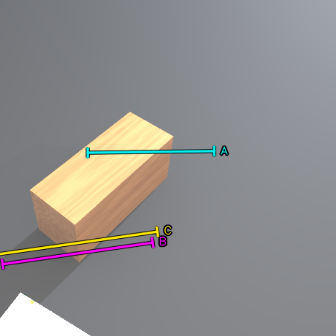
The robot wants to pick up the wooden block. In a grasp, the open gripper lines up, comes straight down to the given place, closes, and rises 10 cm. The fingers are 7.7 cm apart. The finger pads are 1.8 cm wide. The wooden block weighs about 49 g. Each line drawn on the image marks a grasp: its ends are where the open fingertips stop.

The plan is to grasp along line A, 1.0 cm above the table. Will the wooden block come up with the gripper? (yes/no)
no
